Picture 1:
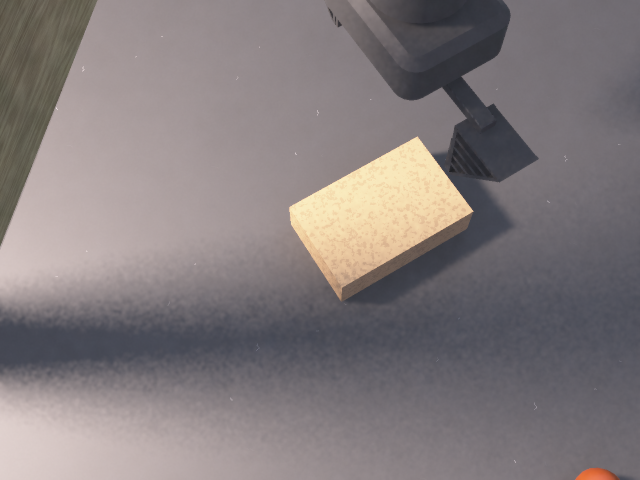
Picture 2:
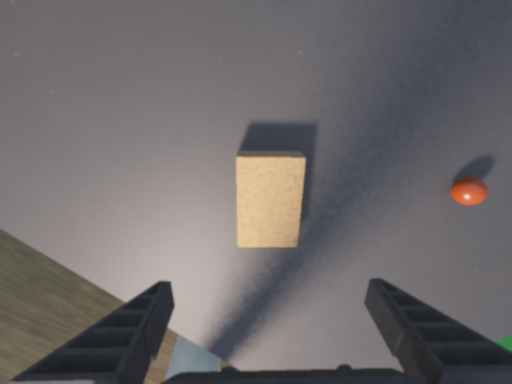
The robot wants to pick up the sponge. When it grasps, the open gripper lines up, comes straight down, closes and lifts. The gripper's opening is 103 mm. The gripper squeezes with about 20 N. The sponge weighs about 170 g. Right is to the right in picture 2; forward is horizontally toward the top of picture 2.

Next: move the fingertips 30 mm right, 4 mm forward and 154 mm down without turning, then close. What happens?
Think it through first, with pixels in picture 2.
Open fingertips: (241, 184) and (331, 184)
Their height above the table: 5 mm
Way in: a finger hits the sponge at (240, 185).
Answer: A finger hits the sponge on the way in.

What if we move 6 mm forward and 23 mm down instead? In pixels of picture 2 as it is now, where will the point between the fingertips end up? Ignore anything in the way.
(268, 256)

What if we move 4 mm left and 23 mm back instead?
(263, 323)
